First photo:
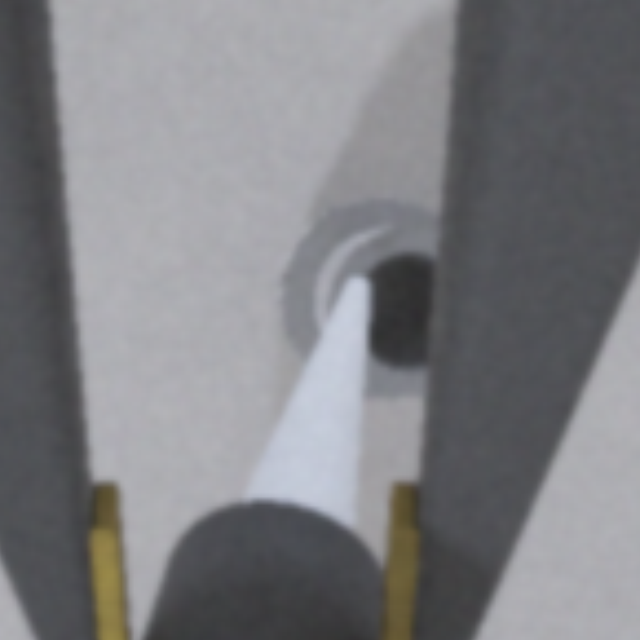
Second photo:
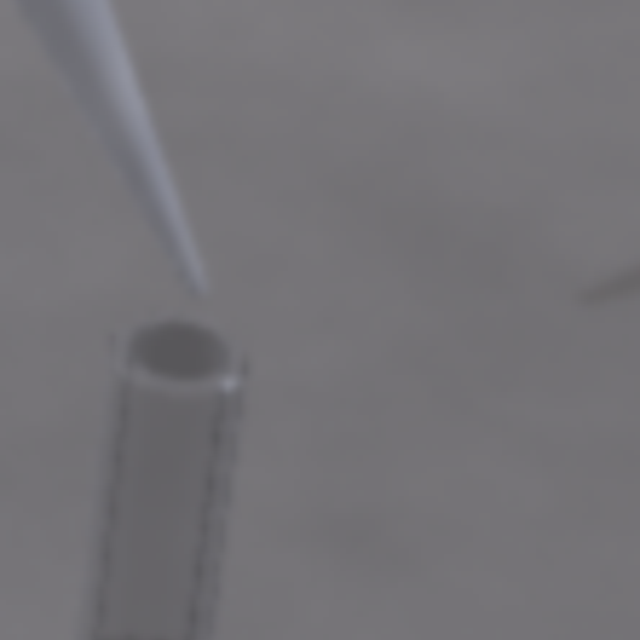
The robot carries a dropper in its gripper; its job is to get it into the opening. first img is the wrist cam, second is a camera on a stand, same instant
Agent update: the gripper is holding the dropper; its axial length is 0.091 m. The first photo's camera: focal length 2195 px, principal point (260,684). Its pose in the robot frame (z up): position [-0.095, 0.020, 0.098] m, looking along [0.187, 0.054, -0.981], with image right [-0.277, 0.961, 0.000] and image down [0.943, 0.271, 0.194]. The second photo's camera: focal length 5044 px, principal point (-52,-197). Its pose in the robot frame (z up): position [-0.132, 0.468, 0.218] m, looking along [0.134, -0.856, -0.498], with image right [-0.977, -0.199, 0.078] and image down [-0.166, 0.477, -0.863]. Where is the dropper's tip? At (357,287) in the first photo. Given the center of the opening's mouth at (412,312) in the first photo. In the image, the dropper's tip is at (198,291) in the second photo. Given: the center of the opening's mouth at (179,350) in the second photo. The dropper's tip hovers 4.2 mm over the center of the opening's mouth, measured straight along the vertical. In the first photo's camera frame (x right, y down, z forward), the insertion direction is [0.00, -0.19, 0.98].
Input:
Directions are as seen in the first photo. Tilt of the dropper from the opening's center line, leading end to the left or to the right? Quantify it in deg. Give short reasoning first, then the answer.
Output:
Leading end at (357,287)
30 mm back along its center line: (306,480)
If it were straight, that would be at (376,294)
The difference has a component of 66.0 px to the left
At about 13.69 px/mm, that's 66.0 / 13.69 = 4.8 mm
Its back end leans asin(4.8 / 30) = 9° that way, so its leading end points to the right
=> 9° right
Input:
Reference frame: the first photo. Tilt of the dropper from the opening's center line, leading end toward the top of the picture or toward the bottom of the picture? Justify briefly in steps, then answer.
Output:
Leading end at (357,287)
30 mm back along its center line: (306,480)
If it were straight, that would be at (376,294)
The difference has a component of 188.8 px toward the bottom of the picture
At about 13.79 px/mm, that's 188.8 / 13.79 = 13.7 mm
Its back end leans asin(13.7 / 30) = 27° that way, so its leading end points toward the top of the picture
=> Up
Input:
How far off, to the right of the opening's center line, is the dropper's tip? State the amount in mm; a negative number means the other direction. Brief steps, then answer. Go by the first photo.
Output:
Leading end at (357,287), opening at (412,312)
Gap along the axis ≈ 4.2 mm
Pushed straight in, it lands at (355,286)
Its miss has a component of 56.9 px to the left
Scale that way ≈ 11.5 px/mm
Offset = 56.9 / 11.5 = 4.9 mm
=> -4.9
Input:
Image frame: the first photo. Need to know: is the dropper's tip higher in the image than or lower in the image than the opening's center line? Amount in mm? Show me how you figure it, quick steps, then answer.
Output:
Leading end at (357,287), opening at (412,312)
Gap along the axis ≈ 4.2 mm
Pushed straight in, it lands at (355,286)
Its miss has a component of 25.8 px toward the top of the picture
Scale that way ≈ 11.67 px/mm
Offset = 25.8 / 11.67 = 2.2 mm
=> 2.2 mm higher
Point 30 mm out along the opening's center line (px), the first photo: (440,323)
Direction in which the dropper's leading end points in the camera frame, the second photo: [0.40, 0.85, 0.35]
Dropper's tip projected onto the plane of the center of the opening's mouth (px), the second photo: (194,323)
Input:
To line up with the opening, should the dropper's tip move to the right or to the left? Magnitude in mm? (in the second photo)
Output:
1.2 mm left
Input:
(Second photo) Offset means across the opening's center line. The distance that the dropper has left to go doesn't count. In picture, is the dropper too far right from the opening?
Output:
Yes
